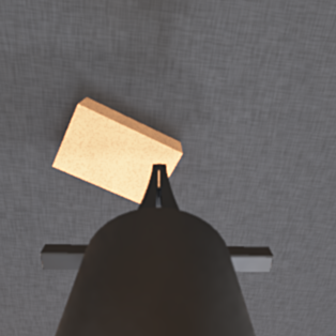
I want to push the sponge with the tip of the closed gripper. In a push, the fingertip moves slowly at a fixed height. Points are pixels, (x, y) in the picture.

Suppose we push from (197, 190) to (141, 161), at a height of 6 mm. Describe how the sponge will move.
It slides along with almost no turn.
